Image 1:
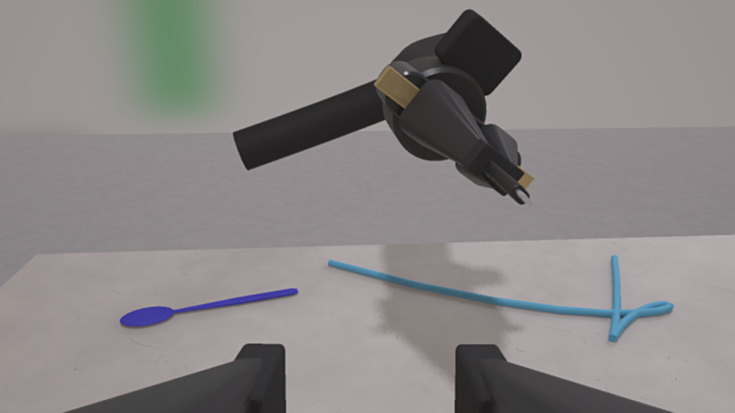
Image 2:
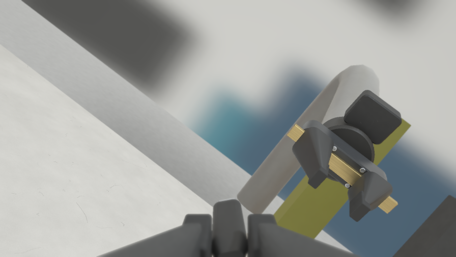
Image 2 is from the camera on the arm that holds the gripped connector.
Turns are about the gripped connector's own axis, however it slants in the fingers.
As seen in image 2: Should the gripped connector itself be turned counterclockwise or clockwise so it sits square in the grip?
clockwise
